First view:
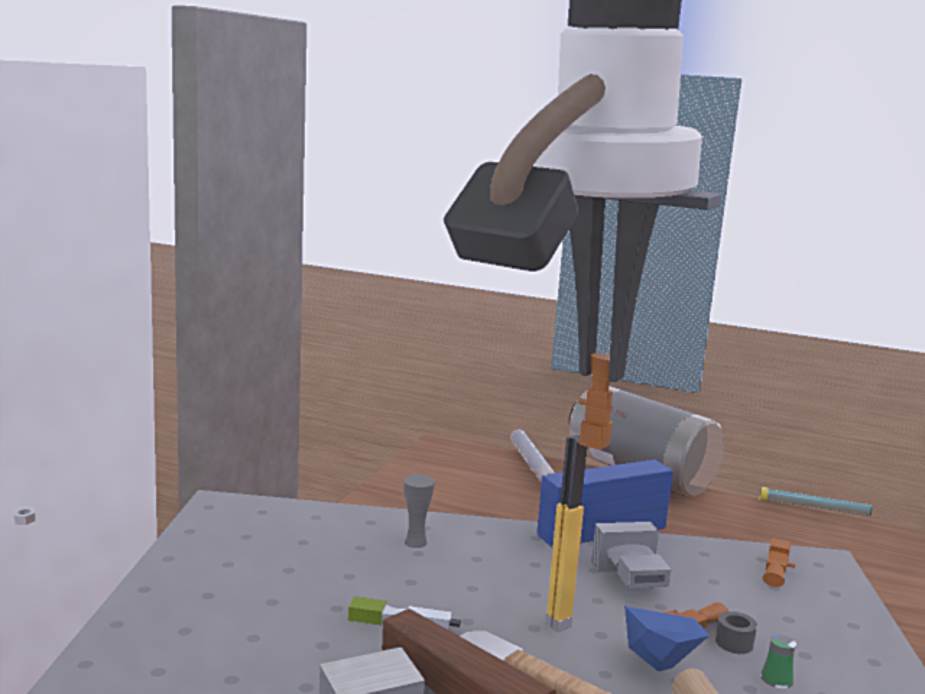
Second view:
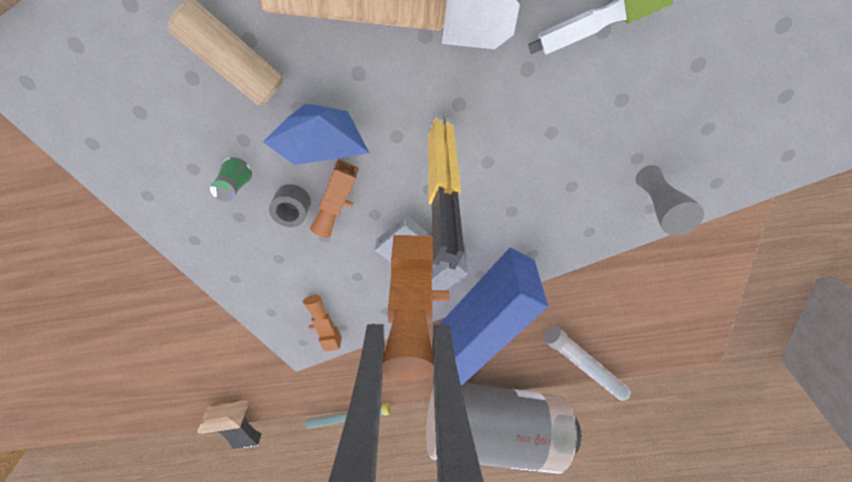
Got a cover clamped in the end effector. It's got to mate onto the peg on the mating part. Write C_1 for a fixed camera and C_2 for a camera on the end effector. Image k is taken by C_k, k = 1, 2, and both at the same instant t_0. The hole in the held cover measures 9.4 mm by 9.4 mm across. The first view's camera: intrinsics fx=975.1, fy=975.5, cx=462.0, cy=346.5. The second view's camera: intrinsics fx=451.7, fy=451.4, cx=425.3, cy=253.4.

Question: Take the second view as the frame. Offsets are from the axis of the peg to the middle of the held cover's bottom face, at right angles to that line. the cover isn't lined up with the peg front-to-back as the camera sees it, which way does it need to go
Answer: back, away from the camera
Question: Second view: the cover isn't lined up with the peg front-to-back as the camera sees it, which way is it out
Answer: forward, toward the camera
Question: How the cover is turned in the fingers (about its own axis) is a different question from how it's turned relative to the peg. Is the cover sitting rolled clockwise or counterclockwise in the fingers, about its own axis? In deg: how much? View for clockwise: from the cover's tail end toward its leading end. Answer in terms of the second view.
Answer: 0 deg
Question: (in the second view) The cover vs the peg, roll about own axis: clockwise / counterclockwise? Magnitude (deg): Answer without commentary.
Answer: Counterclockwise, 18 deg
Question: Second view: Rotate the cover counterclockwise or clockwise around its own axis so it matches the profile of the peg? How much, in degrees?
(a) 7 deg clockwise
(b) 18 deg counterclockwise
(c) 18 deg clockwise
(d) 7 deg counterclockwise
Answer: c
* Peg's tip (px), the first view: [577, 438]
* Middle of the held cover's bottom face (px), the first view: [594, 444]
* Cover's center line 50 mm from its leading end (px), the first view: [603, 358]
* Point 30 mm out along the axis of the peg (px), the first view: [582, 388]
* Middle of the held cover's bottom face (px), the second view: [412, 250]
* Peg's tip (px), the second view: [448, 258]
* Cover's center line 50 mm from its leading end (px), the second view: [407, 366]
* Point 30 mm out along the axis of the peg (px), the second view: [452, 319]
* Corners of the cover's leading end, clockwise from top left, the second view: [393, 234], [432, 235], [431, 265], [393, 264]
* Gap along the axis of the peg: 1.2 mm
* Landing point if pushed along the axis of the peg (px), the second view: [412, 248]
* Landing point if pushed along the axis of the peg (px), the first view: [594, 446]
